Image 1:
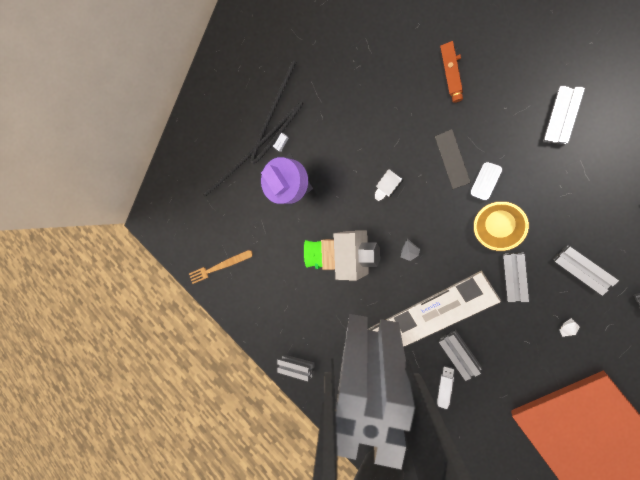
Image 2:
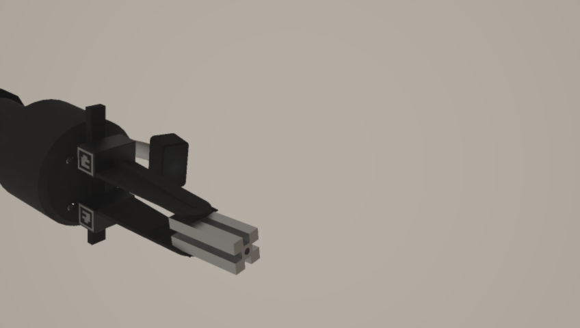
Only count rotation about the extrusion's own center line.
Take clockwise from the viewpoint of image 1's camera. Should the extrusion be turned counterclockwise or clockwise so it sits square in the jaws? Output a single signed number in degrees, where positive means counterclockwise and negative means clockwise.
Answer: 7
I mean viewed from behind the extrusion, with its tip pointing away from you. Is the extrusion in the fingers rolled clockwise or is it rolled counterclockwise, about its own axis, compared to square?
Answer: clockwise
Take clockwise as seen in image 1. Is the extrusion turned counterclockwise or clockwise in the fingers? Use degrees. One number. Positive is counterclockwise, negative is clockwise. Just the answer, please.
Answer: -7
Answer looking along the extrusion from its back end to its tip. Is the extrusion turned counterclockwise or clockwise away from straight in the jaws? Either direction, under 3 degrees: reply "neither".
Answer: clockwise
